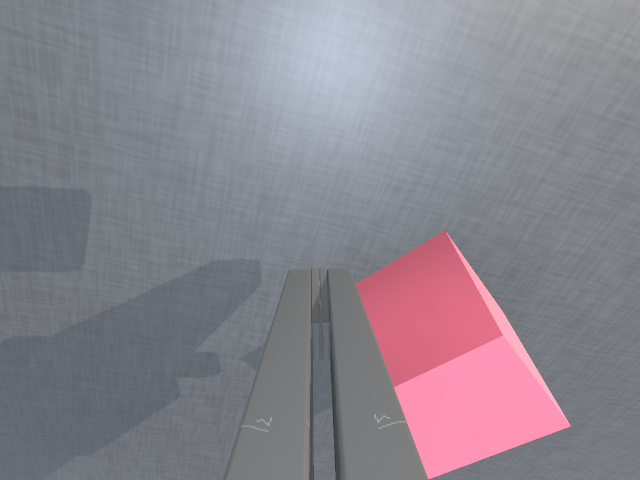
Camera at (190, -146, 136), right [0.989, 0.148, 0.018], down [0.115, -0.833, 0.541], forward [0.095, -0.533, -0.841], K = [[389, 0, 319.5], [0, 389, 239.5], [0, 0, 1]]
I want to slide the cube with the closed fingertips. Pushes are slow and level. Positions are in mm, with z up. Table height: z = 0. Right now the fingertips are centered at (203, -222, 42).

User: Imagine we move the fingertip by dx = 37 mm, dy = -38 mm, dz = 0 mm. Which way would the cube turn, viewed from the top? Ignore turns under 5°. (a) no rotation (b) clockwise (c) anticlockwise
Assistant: c

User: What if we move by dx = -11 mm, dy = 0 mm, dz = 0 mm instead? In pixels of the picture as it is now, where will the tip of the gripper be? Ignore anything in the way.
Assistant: (284, 279)

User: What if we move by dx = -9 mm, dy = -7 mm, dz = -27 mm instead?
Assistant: (292, 248)
